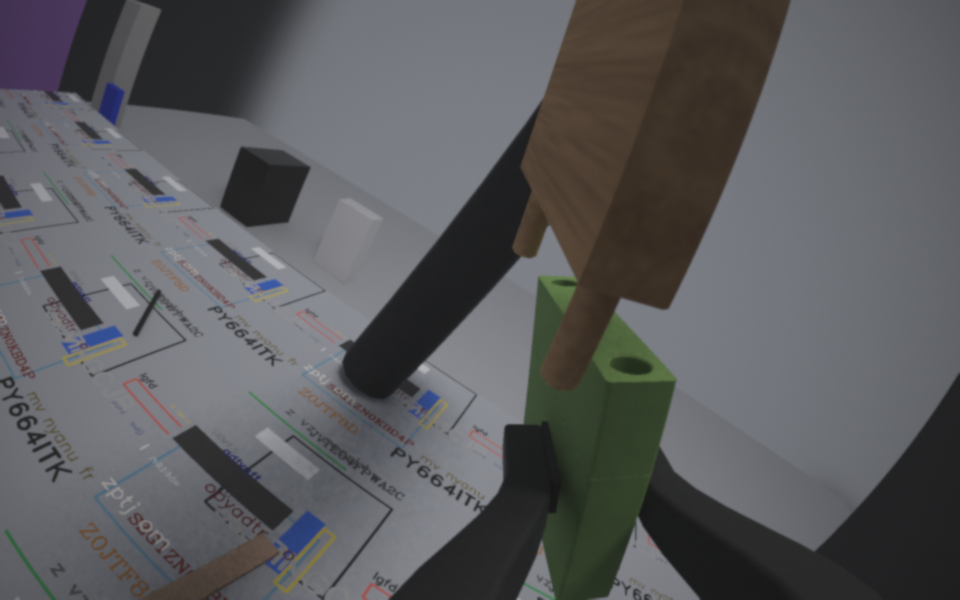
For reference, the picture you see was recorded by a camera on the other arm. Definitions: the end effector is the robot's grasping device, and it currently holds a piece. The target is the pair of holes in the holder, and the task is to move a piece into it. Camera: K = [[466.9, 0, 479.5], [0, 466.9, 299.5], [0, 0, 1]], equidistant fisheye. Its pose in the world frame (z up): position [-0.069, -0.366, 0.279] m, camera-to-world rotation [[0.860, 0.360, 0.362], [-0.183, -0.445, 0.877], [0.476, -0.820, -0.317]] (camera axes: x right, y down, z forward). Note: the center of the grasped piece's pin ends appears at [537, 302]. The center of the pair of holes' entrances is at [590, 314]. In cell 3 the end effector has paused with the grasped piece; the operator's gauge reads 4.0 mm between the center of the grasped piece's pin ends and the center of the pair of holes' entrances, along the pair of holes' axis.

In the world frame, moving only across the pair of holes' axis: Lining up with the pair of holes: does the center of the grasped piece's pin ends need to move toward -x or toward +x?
+x
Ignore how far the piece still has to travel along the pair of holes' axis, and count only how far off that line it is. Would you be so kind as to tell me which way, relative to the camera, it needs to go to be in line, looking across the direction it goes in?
Away from the camera
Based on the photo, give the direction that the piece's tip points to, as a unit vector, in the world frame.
[0.22, 0.06, -0.97]
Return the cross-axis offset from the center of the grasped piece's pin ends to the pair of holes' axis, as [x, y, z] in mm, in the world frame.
[11.3, 4.6, 4.4]
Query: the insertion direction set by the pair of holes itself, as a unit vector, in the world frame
[0.41, -0.14, -0.90]
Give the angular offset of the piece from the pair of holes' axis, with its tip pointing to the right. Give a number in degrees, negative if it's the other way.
-15
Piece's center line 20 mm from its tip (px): [581, 185]
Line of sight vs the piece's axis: 66 deg
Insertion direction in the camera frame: [-0.05, 0.95, 0.31]
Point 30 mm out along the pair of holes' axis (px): [608, 144]
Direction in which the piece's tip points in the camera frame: [-0.29, 0.85, 0.44]
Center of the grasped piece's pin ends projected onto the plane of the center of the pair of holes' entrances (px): [534, 325]
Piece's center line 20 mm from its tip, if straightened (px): [547, 176]
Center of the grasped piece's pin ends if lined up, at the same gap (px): [593, 292]
